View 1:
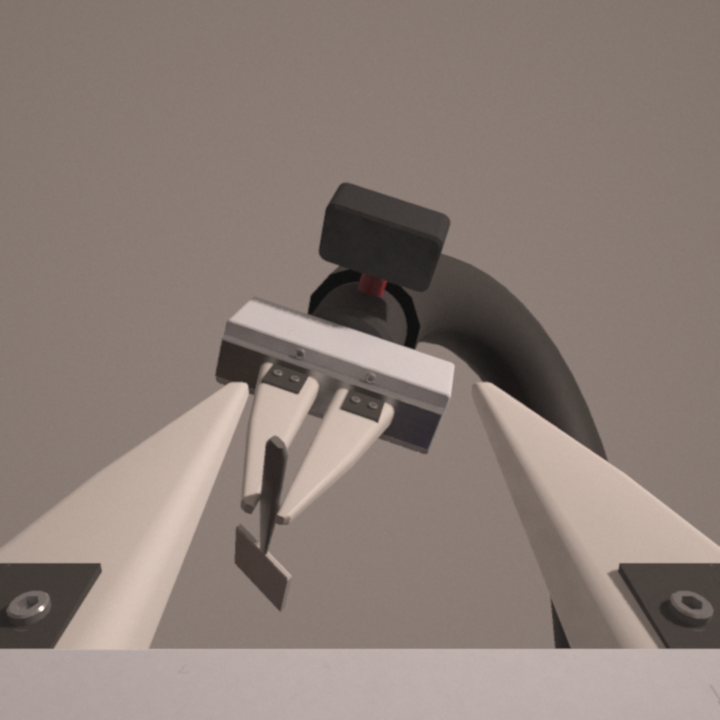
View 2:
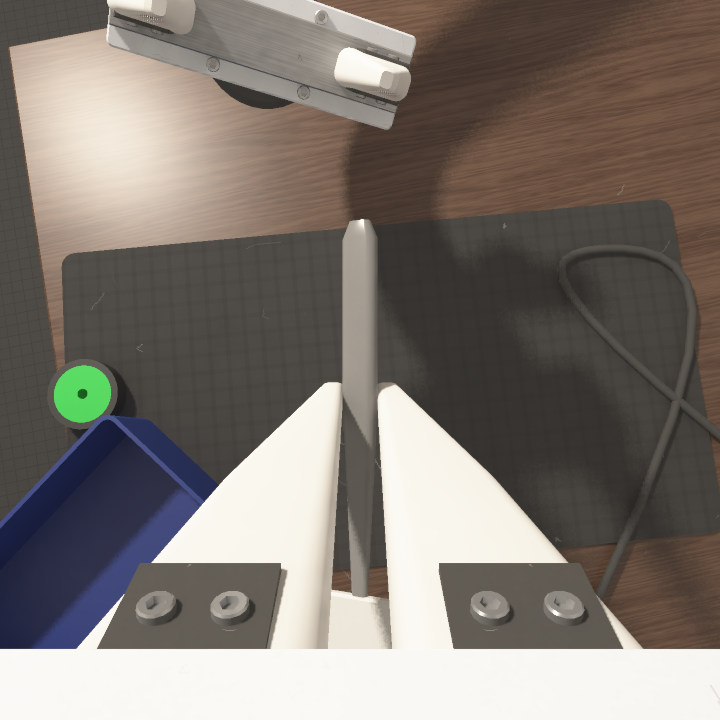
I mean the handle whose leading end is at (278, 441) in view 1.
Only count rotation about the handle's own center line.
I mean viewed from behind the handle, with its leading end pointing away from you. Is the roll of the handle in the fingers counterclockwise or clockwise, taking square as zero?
counterclockwise
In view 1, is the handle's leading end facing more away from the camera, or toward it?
toward
